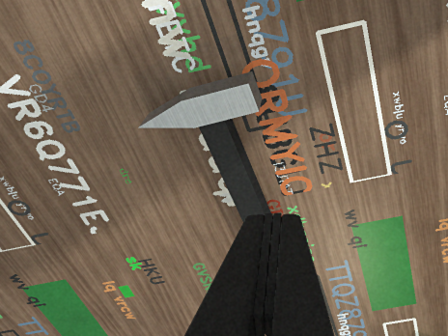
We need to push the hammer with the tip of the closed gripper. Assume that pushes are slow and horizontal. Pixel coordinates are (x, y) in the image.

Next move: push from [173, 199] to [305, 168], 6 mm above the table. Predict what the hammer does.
It slides, and turns counterclockwise by about 45° (seen from above).
